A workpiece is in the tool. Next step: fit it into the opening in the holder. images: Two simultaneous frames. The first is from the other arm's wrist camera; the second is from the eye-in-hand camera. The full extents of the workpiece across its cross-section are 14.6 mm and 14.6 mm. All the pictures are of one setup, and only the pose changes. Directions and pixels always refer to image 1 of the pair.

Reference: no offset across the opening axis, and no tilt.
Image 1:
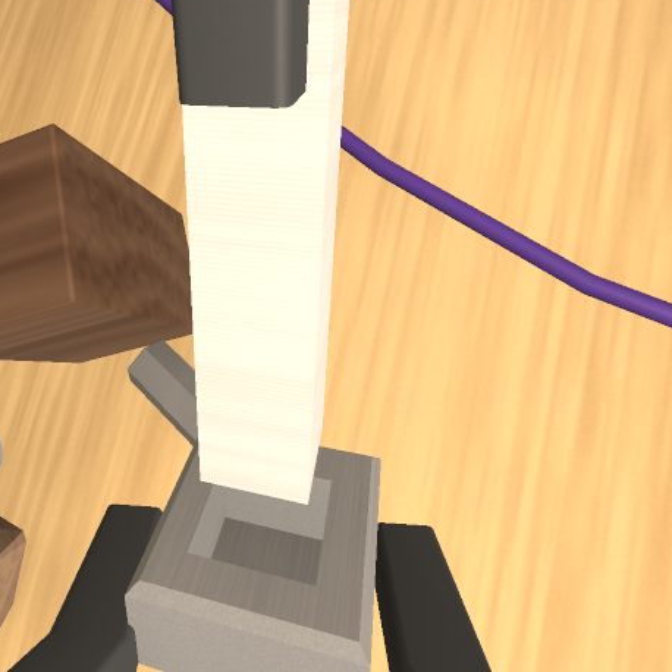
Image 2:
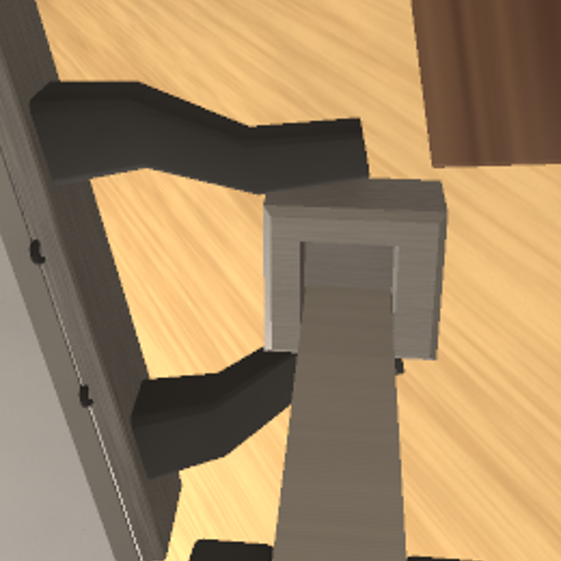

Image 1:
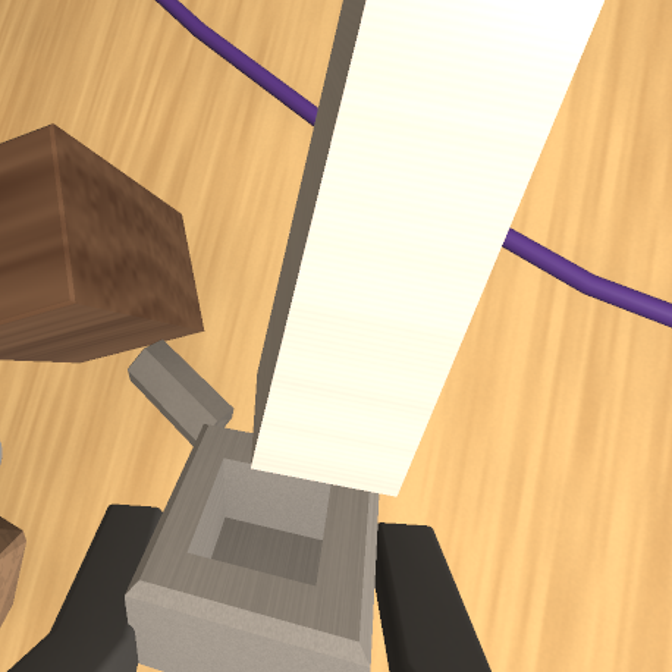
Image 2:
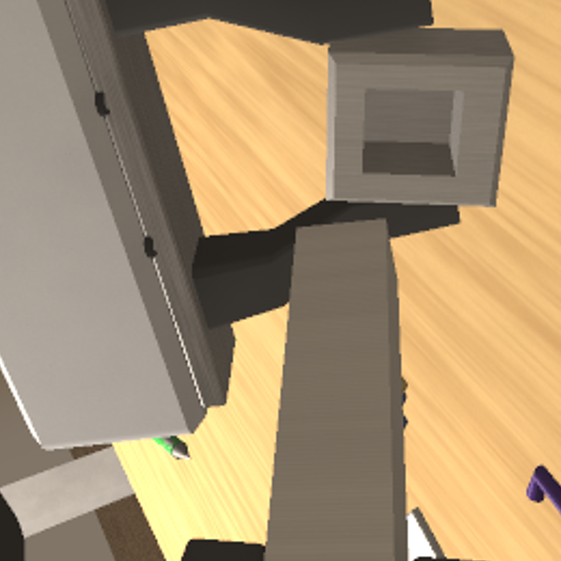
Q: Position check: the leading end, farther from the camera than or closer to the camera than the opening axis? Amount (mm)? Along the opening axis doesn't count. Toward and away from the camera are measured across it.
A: closer, 12.5 mm
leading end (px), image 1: [318, 430]
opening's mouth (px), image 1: [264, 514]
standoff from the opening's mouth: 28.3 mm

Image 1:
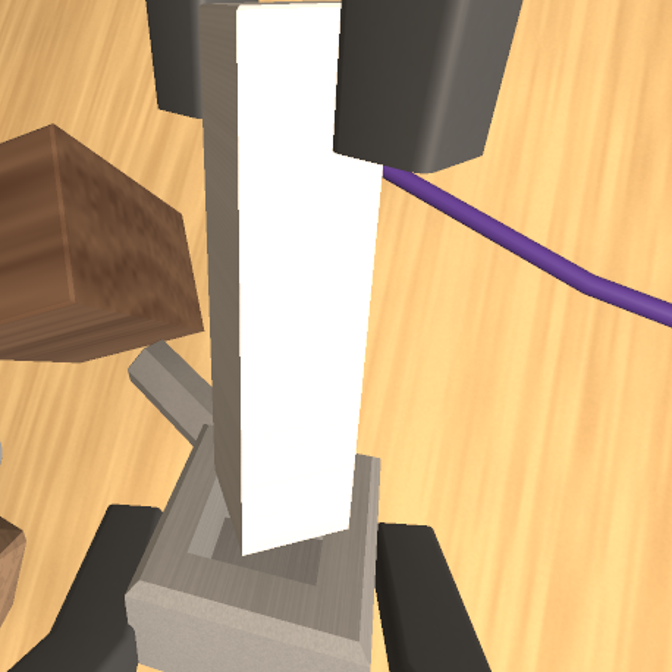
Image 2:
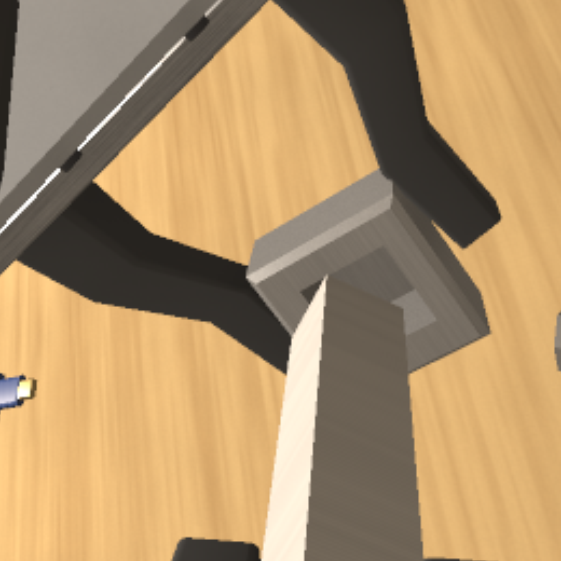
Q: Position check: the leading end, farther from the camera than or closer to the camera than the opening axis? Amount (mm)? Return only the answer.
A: closer, 3.5 mm
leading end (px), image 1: [277, 498]
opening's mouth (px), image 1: [264, 514]
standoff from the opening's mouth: 7.4 mm

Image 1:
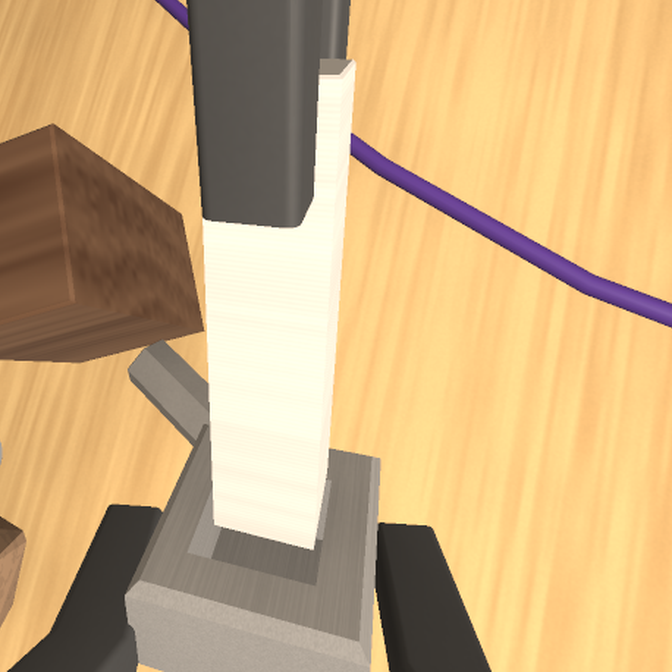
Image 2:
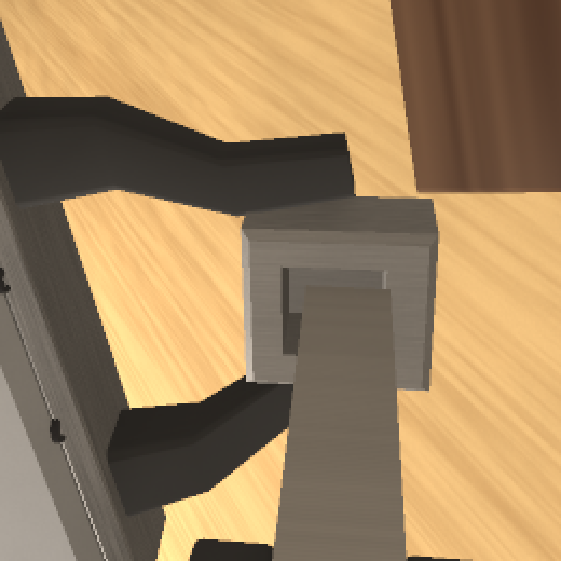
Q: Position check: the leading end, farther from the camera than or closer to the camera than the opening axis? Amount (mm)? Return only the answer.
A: farther, 2.2 mm
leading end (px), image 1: [273, 498]
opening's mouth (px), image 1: [264, 514]
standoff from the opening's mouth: 0.9 mm

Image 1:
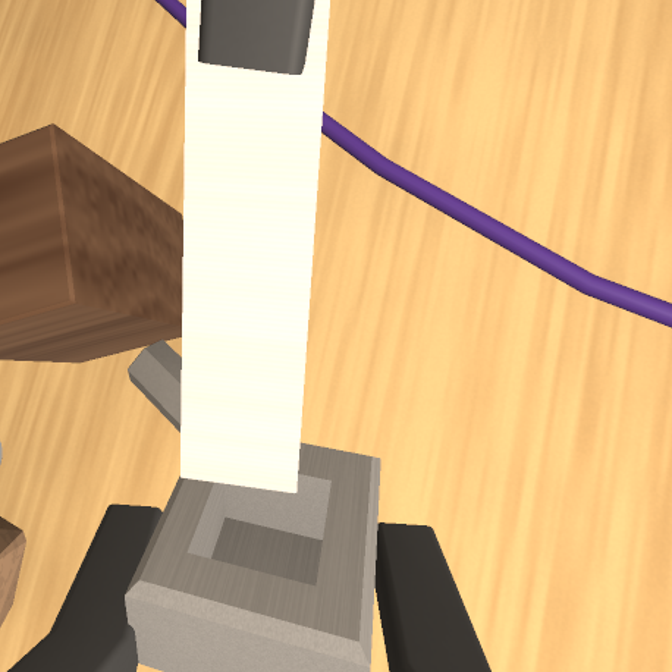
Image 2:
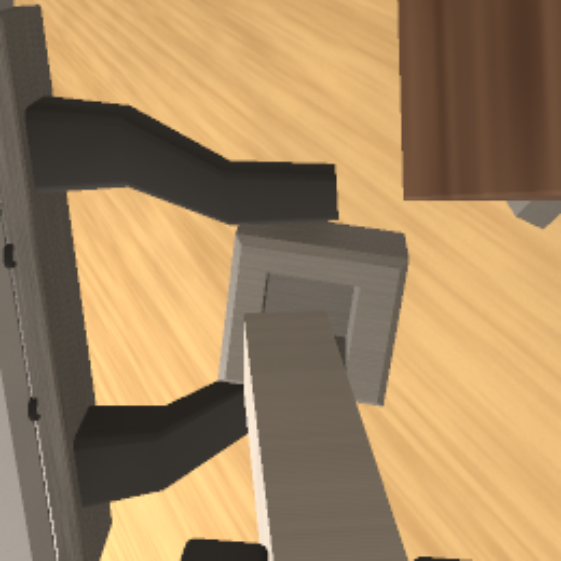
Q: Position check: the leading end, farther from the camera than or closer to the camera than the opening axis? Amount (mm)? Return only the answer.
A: closer, 3.1 mm
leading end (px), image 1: [245, 452]
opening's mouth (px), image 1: [264, 514]
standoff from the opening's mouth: 15.2 mm

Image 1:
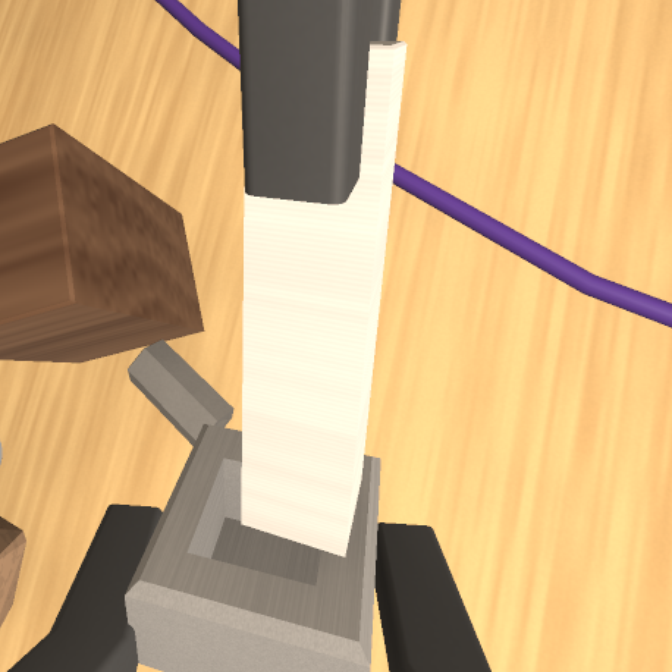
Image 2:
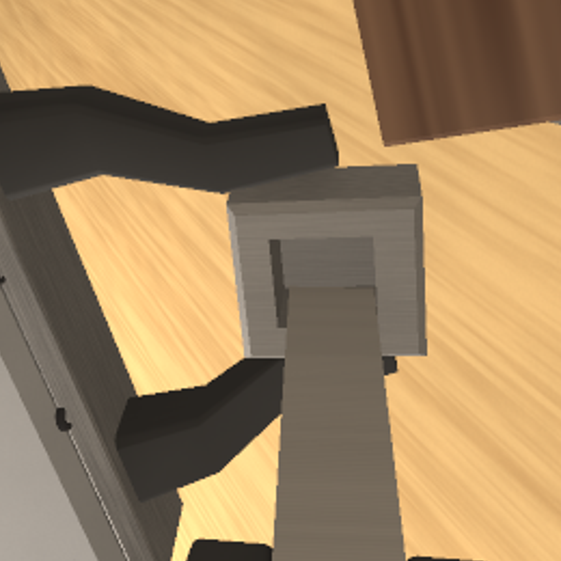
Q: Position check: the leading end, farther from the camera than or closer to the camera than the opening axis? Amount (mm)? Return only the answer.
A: closer, 0.1 mm
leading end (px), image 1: [304, 502]
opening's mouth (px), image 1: [264, 514]
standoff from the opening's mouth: 3.3 mm
